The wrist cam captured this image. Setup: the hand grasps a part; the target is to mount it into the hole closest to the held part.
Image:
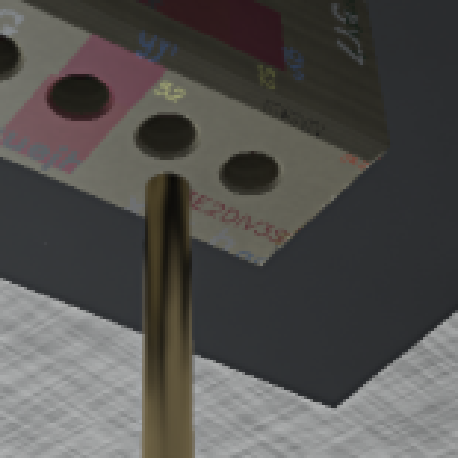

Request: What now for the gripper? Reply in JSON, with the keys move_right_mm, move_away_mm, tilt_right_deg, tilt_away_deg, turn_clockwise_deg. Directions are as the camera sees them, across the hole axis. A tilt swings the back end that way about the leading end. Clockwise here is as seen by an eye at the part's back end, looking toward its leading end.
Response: {"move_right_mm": 0.0, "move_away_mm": 0.2, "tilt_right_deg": 0, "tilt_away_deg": 0, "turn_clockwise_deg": 0}
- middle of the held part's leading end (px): [167, 184]
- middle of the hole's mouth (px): [167, 136]
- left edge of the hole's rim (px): [138, 136]
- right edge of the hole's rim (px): [196, 136]
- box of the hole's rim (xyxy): [138, 116, 196, 156]
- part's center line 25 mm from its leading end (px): [167, 427]
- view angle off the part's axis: 50.3 deg
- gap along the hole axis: 6.2 mm
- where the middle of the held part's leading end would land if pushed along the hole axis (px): [167, 135]
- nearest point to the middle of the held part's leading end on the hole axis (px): [167, 185]
